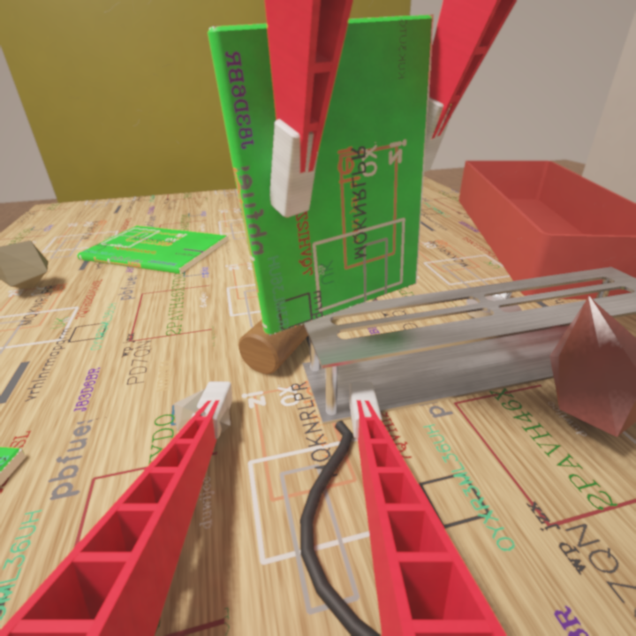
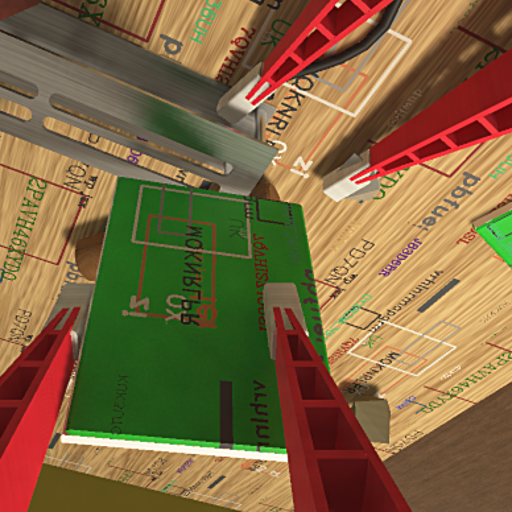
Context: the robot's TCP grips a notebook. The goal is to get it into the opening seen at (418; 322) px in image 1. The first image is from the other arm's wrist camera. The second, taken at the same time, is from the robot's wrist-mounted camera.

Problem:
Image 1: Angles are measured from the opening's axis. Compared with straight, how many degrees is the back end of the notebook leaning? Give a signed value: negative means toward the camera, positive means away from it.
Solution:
-2°
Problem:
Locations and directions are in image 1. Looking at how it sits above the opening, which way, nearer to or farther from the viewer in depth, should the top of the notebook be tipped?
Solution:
Away from the viewer
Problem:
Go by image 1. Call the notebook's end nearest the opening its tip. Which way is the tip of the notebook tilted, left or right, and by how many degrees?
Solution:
Right, 3 degrees
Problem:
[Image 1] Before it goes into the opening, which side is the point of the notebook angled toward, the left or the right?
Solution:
It's angled toward the right.
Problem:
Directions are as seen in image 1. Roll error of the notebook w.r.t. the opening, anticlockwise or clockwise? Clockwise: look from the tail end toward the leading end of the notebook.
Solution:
anticlockwise
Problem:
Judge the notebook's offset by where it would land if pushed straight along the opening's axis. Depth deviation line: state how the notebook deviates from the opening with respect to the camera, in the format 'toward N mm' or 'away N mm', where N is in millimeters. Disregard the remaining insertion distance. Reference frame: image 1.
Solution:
toward 7.3 mm
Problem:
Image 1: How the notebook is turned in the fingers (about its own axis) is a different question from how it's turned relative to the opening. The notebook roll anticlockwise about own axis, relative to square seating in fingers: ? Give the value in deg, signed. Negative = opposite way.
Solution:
-12
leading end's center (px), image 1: [345, 305]
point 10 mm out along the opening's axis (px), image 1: [420, 303]
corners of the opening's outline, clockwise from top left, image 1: [336, 330], [486, 307], [495, 314], [341, 339]
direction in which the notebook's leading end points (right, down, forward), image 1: [0.08, 0.84, 0.54]
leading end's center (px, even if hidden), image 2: [211, 194]
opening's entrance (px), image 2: [144, 137]
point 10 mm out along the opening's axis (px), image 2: [140, 152]
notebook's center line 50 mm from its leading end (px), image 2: [209, 296]
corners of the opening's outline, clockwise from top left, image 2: [53, 91], [234, 165], [226, 178], [48, 106]
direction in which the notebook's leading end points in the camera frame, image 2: [0.00, -0.67, 0.74]
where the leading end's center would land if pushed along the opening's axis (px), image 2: [212, 179]
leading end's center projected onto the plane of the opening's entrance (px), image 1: [344, 325]
